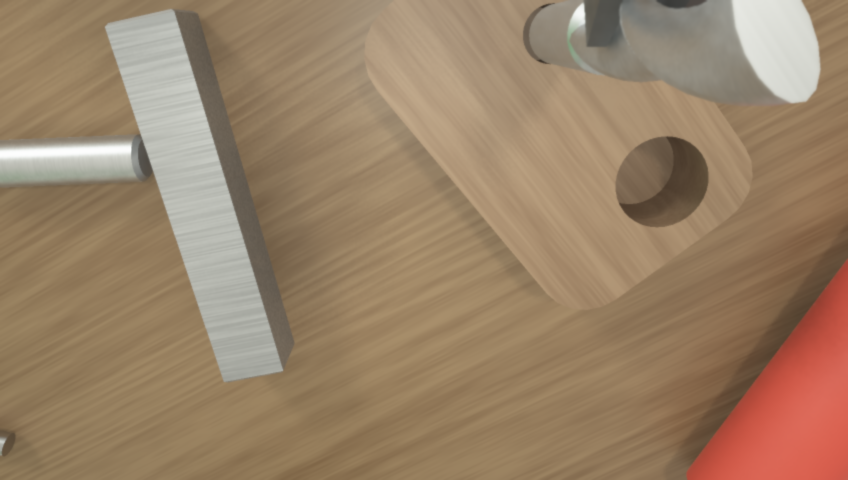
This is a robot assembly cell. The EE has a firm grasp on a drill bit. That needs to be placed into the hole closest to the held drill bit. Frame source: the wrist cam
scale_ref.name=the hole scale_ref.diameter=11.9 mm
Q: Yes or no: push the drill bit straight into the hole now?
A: Yes. It's lined up and straight, so slide it straight in.
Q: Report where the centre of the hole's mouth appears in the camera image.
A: (551, 34)
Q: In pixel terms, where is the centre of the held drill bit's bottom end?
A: (557, 34)
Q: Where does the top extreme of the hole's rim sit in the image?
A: (553, 3)
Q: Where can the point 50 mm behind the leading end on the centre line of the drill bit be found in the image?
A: (635, 34)
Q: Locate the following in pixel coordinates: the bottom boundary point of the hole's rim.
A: (550, 64)
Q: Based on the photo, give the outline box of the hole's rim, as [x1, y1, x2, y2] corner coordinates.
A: [522, 3, 581, 64]
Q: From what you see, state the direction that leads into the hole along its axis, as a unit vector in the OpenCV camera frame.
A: [0.00, -0.30, 0.95]
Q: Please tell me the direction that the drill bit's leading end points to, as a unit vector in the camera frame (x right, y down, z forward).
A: [0.00, -0.30, 0.95]
